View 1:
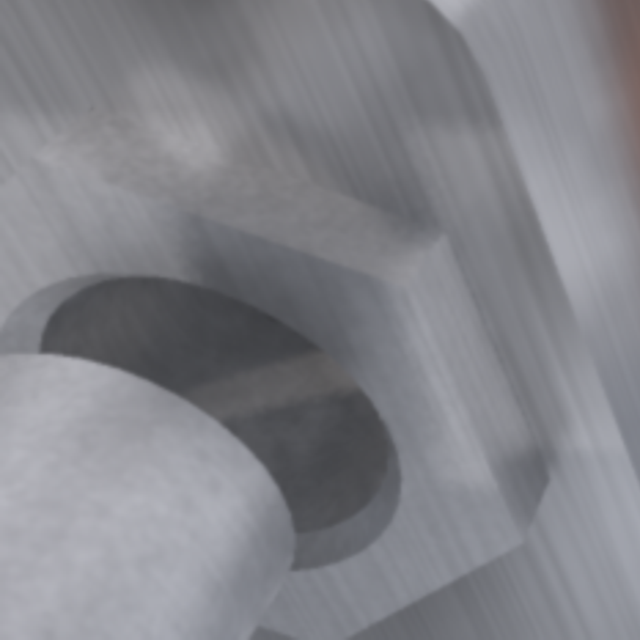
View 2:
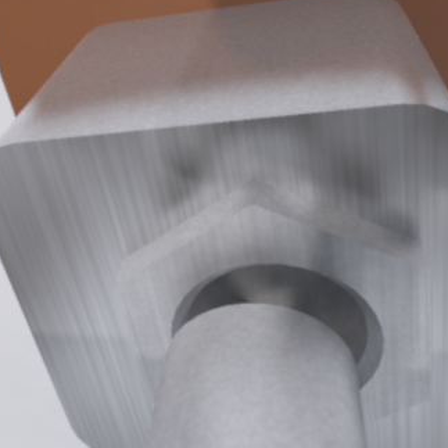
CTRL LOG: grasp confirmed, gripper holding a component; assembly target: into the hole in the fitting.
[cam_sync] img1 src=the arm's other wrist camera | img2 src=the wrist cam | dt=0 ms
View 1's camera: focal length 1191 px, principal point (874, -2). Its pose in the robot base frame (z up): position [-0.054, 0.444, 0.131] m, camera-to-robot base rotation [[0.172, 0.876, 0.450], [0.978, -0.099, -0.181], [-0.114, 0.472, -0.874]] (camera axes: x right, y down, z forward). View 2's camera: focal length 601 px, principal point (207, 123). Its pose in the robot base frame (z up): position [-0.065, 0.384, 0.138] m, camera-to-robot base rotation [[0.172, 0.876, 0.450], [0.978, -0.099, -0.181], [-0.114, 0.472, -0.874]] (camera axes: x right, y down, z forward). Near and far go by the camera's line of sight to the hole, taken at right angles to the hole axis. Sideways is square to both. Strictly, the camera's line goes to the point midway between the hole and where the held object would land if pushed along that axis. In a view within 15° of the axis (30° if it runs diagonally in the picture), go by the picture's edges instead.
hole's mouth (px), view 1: (198, 434)
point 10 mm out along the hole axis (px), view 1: (110, 549)
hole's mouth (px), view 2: (275, 344)
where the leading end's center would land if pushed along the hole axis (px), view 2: (260, 338)
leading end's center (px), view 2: (259, 375)
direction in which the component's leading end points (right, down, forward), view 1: [0.11, -0.46, 0.88]
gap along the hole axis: 7 mm
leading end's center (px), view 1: (110, 495)
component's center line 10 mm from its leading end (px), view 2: (256, 441)
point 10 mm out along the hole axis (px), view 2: (274, 402)
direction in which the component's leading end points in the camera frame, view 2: [0.11, -0.46, 0.88]
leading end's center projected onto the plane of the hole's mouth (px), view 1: (168, 423)
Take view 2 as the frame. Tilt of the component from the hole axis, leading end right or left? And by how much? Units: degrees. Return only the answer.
0°
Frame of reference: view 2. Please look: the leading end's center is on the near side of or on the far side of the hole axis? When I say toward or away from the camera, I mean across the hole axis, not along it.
near side
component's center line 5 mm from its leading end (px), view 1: (60, 557)
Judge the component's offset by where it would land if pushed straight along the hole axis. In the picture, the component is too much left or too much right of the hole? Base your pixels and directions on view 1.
Too much left
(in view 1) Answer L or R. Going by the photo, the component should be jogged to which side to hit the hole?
R
